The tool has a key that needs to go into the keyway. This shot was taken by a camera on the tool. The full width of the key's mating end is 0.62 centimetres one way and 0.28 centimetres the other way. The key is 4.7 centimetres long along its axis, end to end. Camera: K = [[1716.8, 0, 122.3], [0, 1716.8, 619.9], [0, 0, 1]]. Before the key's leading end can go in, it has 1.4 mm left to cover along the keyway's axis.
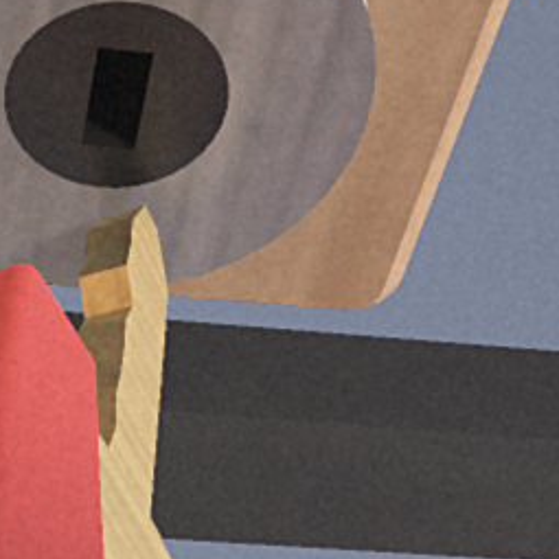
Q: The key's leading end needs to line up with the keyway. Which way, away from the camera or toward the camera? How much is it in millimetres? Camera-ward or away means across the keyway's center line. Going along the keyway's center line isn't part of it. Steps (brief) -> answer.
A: Tip at (128, 224), keyway at (116, 99)
Gap along the axis ≈ 1.4 mm
Pushed straight in, it lands at (127, 207)
Its miss has a component of 108.3 px away from the camera
Scale that way ≈ 14.26 px/mm
Offset = 108.3 / 14.26 = 7.6 mm
Answer: 7.6 mm toward
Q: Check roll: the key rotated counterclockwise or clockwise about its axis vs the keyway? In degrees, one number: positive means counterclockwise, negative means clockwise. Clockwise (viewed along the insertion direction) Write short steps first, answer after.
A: Across its tip, its midline runs from (106, 230) to (151, 217)
Matched to the keyway, that would run from (104, 220) to (152, 228)
So it's rolled about 31° counterclockwise
Answer: +31
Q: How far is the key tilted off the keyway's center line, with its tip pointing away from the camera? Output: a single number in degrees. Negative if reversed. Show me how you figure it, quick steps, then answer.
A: If it were straight, the key would be seen about 42° from end-on
It's seen about 39° from end-on
Its back end leans 42 - 39 = 3° toward the camera, so its tip points away from the camera
Answer: +3
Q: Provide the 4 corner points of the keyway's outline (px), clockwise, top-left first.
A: (97, 46), (154, 52), (134, 149), (81, 144)
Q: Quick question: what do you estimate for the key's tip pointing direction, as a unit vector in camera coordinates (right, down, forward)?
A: [0.07, -0.78, 0.62]
